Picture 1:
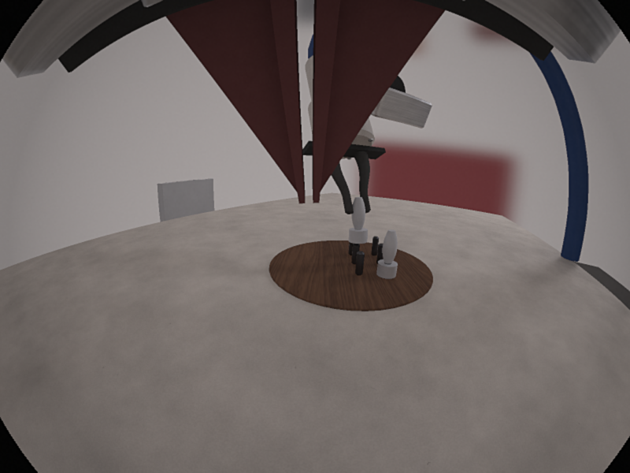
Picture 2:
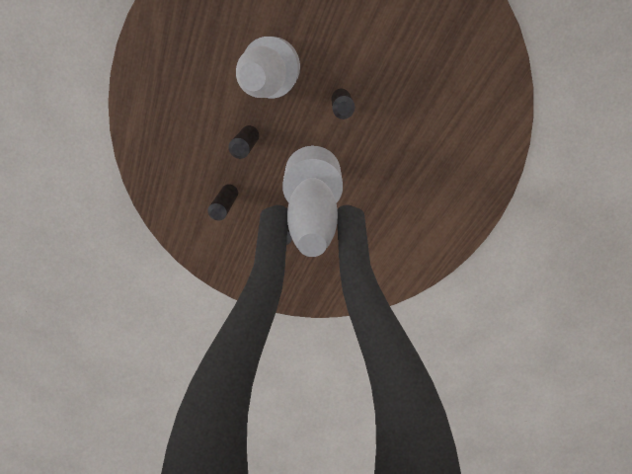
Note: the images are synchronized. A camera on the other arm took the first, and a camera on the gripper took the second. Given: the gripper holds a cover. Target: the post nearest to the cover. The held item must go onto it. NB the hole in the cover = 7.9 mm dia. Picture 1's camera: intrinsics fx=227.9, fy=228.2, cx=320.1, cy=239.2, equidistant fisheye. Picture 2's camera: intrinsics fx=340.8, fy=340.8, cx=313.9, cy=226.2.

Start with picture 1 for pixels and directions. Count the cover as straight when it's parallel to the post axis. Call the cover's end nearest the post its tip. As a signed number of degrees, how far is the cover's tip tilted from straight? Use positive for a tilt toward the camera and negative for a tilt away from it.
+2°
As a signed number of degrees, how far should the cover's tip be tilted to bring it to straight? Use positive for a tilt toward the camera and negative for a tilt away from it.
-2°
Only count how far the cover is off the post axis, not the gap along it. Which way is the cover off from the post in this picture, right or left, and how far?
Right, 1.5 mm
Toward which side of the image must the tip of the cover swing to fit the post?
Left
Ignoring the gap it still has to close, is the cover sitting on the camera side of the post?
Yes
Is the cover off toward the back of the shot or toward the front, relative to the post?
Toward the front
